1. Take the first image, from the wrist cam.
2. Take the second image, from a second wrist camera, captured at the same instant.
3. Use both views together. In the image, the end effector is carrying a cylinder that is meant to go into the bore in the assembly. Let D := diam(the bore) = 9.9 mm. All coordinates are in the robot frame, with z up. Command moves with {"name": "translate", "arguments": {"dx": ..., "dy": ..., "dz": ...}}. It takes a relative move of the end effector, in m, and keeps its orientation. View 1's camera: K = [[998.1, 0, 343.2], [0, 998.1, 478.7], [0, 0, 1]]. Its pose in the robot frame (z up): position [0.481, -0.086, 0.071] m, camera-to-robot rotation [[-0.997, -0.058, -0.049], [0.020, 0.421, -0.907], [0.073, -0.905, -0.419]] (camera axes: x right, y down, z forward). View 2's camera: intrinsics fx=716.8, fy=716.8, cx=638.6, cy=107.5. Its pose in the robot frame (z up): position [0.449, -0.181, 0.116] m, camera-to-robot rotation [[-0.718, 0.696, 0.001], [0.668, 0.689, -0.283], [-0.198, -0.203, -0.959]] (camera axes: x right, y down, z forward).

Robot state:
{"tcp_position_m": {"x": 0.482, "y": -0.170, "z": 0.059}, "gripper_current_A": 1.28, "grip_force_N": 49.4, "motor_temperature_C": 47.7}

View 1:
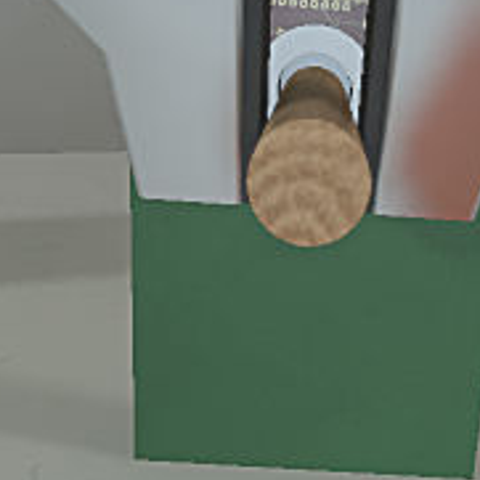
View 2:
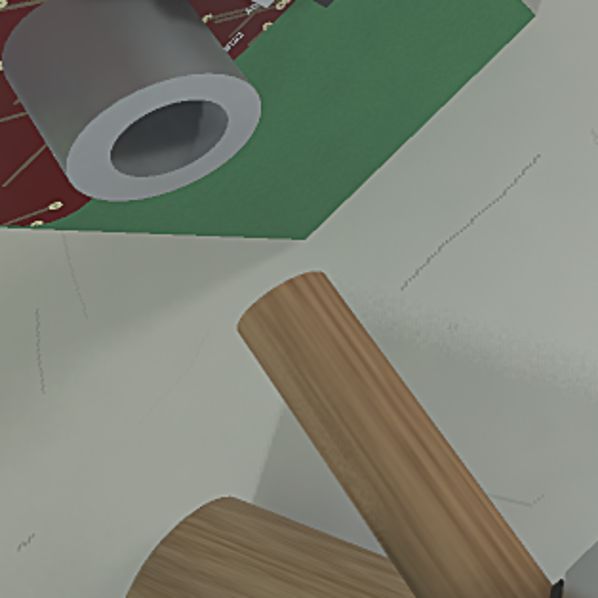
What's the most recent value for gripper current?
1.28 A
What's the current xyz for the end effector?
{"x": 0.482, "y": -0.170, "z": 0.059}
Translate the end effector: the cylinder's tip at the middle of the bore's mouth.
{"name": "translate", "arguments": {"dx": 0.000, "dy": -0.020, "dz": 0.000}}
